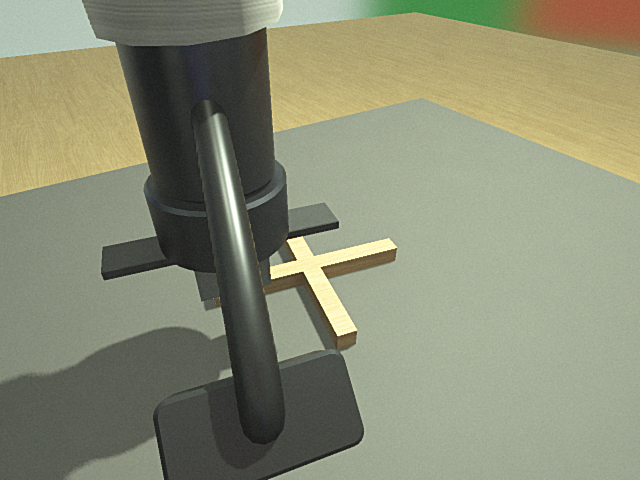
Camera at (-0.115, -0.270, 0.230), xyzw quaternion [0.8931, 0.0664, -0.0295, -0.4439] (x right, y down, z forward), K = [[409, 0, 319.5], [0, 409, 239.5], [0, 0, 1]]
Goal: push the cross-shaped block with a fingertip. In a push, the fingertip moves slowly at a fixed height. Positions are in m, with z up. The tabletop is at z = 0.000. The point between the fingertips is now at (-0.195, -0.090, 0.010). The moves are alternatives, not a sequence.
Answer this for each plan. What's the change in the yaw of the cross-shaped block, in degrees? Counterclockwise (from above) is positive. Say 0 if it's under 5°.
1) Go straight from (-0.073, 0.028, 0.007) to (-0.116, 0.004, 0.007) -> 0
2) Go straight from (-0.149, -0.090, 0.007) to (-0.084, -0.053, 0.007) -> 38
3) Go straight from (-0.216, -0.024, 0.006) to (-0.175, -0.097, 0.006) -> 44
